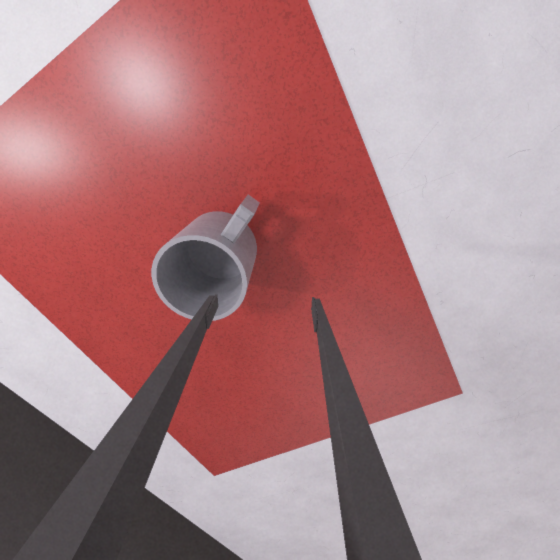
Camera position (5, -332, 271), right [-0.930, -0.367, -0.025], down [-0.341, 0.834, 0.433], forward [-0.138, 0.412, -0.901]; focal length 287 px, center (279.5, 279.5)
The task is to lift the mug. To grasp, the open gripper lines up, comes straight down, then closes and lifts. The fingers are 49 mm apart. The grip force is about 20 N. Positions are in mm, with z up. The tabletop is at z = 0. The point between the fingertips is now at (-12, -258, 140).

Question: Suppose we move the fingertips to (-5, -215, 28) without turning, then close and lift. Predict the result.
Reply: It's held firmly, and lifts cleanly.
